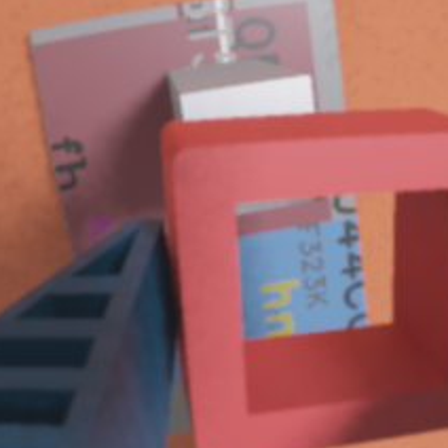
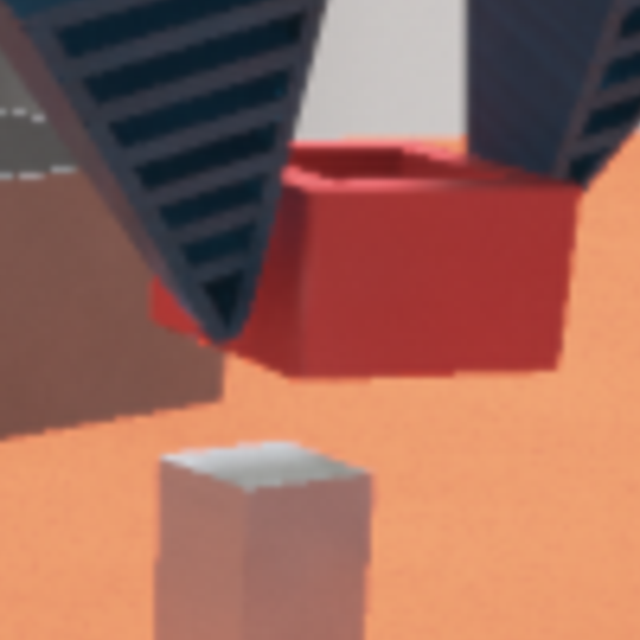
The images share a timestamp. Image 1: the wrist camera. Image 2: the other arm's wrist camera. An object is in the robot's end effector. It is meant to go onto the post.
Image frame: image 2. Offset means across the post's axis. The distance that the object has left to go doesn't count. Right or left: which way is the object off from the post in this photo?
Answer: It's off to the right.

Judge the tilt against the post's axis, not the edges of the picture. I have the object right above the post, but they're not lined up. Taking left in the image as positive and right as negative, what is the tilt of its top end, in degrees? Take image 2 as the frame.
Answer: -2°

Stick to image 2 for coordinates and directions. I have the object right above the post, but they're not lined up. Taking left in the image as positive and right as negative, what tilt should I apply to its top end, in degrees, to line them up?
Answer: 2°

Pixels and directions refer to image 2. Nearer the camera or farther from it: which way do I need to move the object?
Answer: Farther from it.

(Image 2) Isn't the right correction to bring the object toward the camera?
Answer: No

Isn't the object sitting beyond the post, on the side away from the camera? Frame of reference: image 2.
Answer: No
